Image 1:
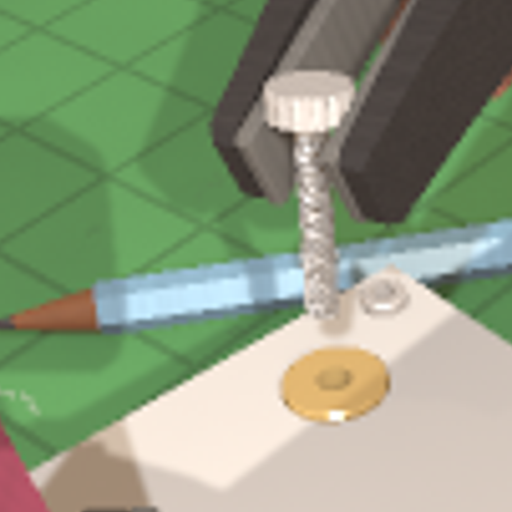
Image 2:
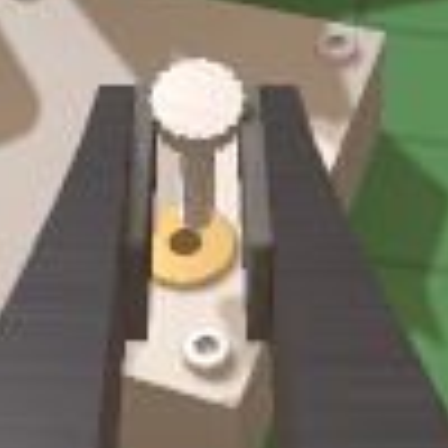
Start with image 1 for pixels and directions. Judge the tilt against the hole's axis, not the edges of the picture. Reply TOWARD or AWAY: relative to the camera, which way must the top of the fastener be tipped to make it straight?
TOWARD
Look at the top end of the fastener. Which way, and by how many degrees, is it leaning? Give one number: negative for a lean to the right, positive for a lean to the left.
-5°
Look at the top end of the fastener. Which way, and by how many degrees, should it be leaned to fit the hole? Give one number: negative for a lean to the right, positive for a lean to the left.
+5°
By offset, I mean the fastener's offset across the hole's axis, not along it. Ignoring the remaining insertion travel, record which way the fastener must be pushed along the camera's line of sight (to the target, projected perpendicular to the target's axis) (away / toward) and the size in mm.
Toward, 2.9 mm
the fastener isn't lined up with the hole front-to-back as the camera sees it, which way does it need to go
forward, toward the camera
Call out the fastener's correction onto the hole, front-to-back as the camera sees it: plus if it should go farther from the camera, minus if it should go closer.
-2.9 mm
